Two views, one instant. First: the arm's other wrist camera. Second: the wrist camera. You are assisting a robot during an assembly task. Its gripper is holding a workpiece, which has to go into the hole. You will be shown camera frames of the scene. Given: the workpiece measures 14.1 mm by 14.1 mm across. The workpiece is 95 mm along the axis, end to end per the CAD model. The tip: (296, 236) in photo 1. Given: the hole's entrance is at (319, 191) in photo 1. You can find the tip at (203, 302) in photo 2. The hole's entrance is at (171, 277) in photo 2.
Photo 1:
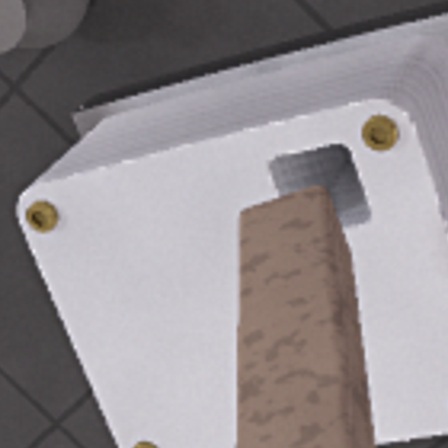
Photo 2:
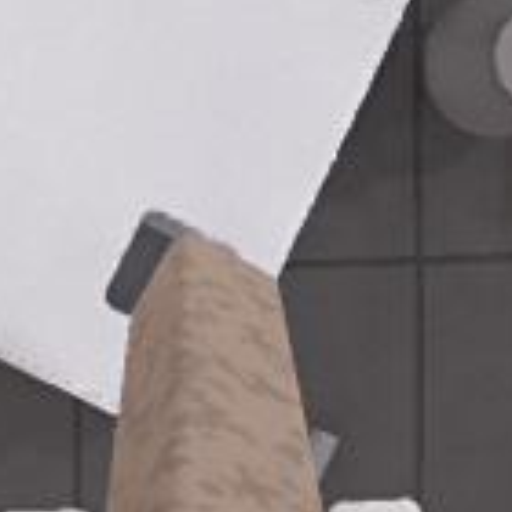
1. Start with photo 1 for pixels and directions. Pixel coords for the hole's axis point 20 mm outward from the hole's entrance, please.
(284, 240)
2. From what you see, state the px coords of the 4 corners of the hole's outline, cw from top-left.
(264, 161), (346, 141), (373, 222), (293, 239)
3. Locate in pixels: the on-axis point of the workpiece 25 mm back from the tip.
(300, 315)
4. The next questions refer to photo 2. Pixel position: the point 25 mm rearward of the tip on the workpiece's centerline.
(205, 363)
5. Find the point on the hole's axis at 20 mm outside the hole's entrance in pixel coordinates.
(209, 288)
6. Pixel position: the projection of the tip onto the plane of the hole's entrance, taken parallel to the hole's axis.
(167, 290)
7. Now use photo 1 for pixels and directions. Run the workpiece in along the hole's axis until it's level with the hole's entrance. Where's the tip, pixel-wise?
(329, 187)
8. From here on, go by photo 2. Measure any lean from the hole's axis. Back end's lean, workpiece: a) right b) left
b
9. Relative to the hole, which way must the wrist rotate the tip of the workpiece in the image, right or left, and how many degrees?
Left, 13.4 degrees
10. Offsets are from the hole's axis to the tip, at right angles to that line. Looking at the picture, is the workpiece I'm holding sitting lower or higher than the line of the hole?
lower
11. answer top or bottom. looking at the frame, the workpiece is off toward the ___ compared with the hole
bottom
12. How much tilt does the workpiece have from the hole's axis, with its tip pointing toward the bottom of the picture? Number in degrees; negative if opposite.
-10.9
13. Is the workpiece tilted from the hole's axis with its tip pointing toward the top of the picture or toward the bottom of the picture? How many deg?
10.9° up
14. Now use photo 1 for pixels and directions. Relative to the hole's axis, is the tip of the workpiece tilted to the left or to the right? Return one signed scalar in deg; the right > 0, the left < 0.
-17.4
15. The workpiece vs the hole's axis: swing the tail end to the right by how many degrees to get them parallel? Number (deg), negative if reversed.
-17.4
